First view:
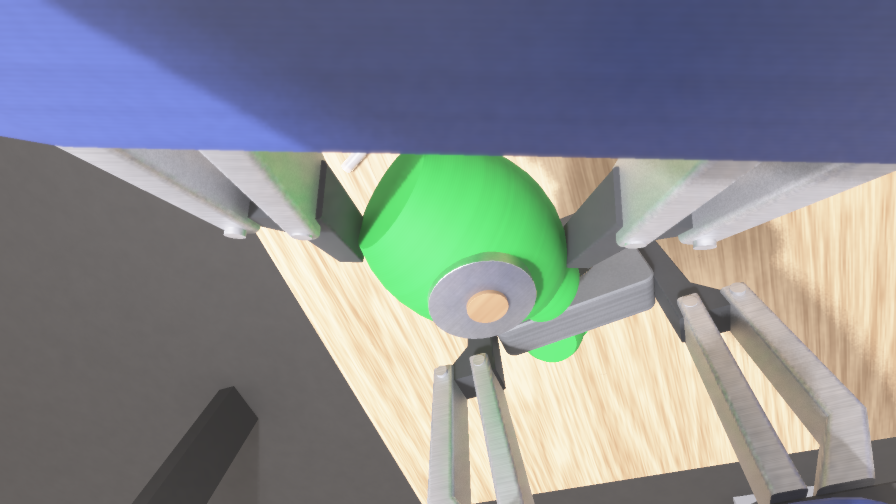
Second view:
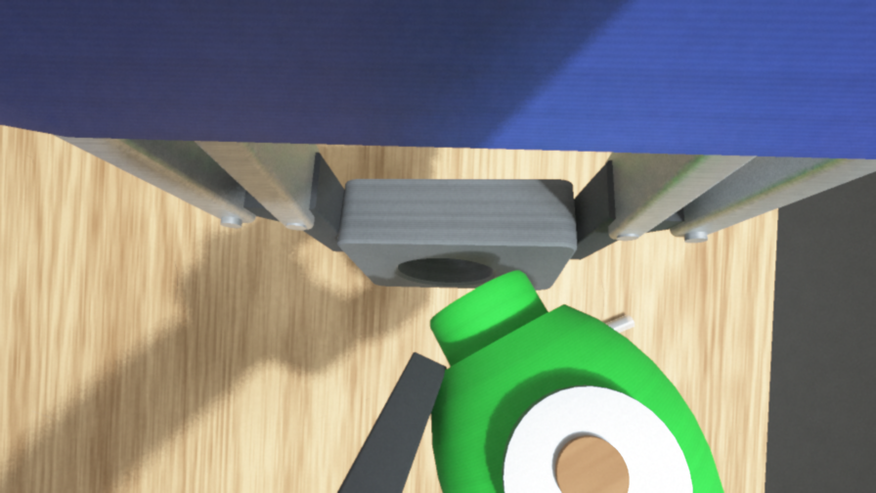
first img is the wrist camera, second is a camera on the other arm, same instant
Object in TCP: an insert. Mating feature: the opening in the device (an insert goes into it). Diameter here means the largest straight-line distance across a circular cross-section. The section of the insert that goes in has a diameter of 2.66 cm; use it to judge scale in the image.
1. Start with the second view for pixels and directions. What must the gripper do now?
Tilt the insert's rear end 31° to the left and 3° nearer to the camera, pivoting on its leading end. Shift the insert 8.5 mm to the left and 27.1 mm further from the camera. Then slide it straight in.
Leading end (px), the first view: [550, 288]
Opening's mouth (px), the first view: [559, 252]
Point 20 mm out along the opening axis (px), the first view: [549, 218]
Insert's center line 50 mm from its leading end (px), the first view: [439, 223]
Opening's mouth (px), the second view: [445, 273]
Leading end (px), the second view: [475, 296]
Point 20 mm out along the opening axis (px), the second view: [442, 337]
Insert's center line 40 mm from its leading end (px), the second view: [564, 455]
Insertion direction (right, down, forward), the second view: [0.05, -0.94, 0.33]
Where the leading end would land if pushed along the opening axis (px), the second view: [476, 246]
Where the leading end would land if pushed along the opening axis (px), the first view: [557, 309]

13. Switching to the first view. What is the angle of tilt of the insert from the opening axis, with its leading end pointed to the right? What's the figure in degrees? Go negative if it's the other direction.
31

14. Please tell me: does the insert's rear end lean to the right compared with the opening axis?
No
